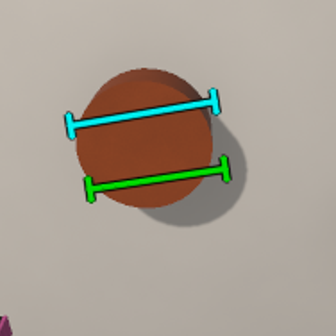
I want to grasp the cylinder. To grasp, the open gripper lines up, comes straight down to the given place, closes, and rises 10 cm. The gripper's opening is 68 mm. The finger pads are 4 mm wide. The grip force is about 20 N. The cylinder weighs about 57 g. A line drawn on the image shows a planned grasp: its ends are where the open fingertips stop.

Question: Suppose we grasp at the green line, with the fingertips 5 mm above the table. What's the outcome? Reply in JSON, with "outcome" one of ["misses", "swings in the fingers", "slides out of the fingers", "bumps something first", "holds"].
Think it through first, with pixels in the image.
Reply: Open fingertips: (89, 189) and (225, 168)
Way in: clear.
The fingers overlap it by 17 mm from their tips.
They meet a corner or a slope.
That's too steep for friction to hold.
Answer: {"outcome": "slides out of the fingers"}
